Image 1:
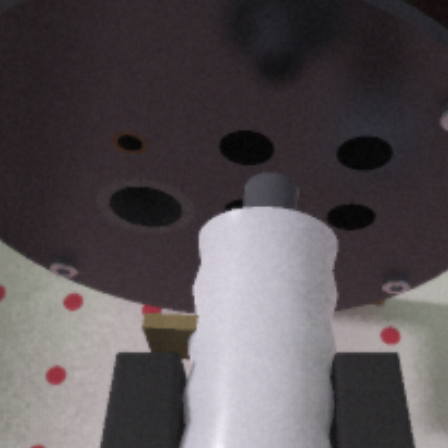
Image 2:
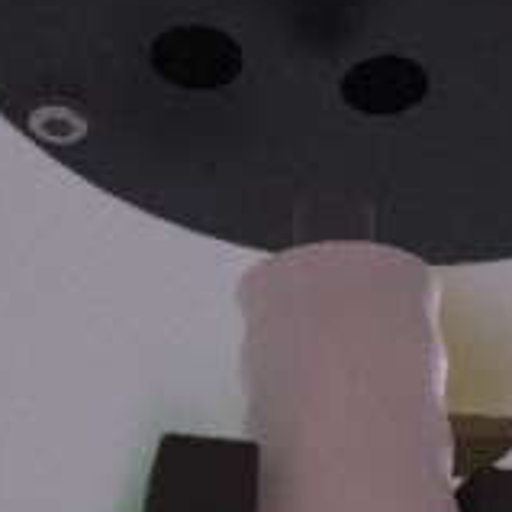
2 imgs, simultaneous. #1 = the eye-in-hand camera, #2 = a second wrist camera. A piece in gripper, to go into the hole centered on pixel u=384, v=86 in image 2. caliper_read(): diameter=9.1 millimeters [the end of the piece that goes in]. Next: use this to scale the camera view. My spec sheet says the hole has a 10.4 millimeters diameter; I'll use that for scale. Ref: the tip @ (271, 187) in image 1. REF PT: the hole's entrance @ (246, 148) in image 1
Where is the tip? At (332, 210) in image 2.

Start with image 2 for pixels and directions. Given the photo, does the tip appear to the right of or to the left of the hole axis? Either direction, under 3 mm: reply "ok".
Left
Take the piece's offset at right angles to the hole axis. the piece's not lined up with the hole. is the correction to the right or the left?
to the right
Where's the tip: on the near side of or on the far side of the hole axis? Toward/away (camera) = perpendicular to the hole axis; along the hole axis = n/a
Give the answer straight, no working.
Far side
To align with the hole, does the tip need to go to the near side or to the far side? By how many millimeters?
4.8 mm to the near side
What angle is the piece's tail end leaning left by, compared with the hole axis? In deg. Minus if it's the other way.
0
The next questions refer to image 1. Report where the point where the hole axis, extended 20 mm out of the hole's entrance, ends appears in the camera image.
(239, 241)
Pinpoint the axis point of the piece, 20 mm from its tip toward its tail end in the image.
(265, 291)
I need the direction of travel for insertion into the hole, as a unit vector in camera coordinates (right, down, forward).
[0.06, -0.92, 0.38]
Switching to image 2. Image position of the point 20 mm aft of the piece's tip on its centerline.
(341, 366)
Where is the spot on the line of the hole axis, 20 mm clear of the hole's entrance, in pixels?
(396, 234)
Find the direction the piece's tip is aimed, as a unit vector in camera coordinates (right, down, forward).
[-0.05, -0.93, 0.37]
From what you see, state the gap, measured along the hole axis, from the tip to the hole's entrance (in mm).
13.1
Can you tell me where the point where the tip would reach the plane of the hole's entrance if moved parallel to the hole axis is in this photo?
(327, 117)
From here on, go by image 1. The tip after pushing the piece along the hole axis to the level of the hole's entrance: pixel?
(275, 126)
